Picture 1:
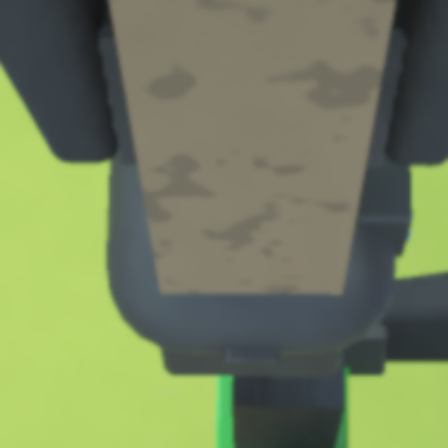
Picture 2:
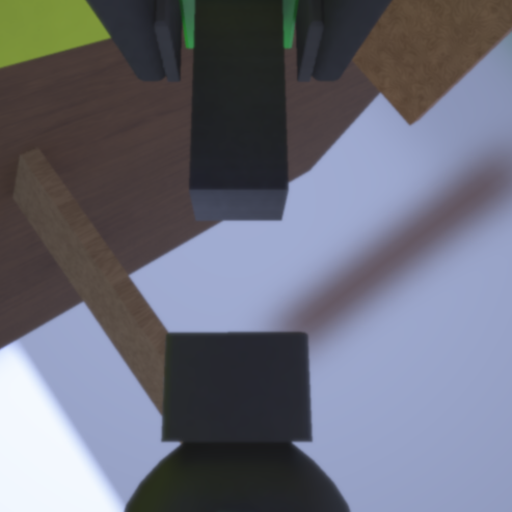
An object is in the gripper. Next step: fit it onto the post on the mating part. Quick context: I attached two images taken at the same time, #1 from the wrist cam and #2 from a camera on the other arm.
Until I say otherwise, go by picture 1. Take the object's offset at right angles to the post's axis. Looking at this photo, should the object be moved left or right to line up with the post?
It should be moved right.
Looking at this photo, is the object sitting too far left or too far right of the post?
It's sitting too far left.
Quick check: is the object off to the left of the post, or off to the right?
It's off to the left.
